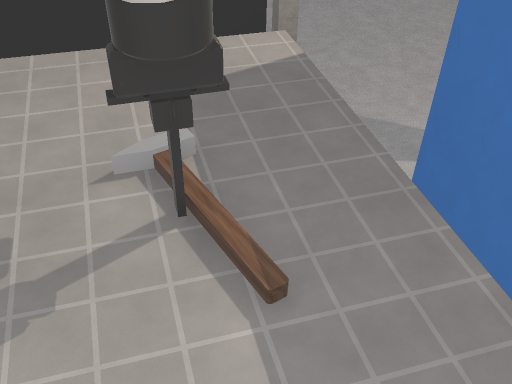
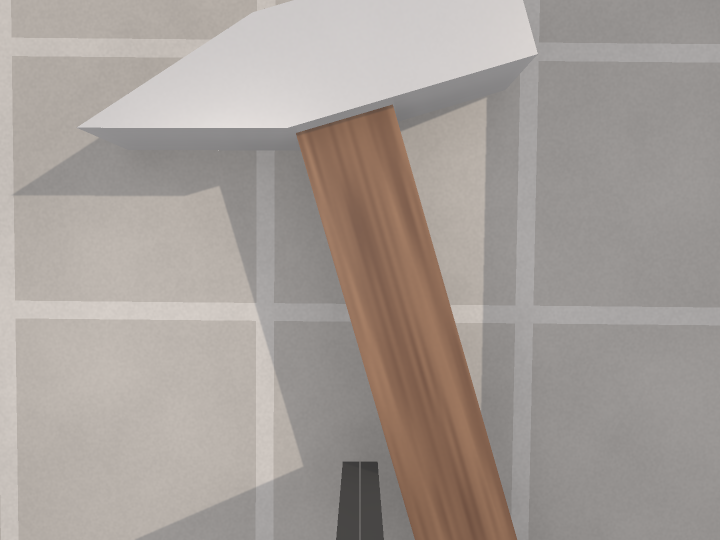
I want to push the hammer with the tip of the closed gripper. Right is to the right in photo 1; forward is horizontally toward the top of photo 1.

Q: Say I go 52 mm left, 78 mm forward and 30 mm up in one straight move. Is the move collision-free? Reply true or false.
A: true
